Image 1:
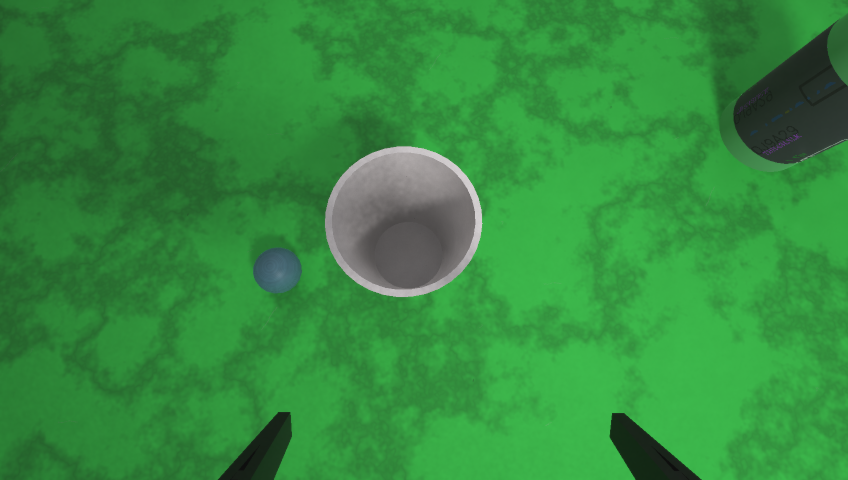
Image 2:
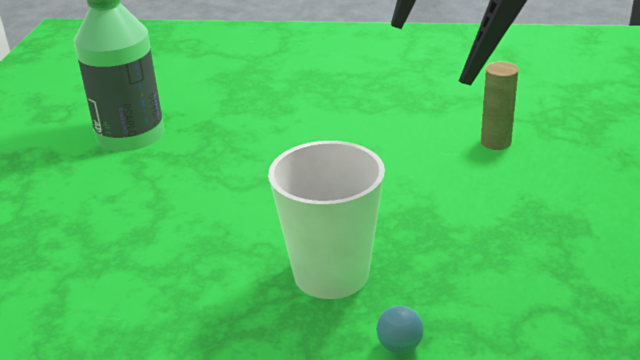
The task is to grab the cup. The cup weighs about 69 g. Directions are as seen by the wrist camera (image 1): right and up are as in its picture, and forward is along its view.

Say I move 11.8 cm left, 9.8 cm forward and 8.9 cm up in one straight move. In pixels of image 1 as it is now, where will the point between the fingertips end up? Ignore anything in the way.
(225, 182)

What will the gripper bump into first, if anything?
The cup

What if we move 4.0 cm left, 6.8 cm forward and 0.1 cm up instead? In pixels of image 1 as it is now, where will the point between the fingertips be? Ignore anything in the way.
(357, 357)

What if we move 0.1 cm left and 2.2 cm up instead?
(449, 355)

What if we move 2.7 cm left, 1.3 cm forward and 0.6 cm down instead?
(371, 425)
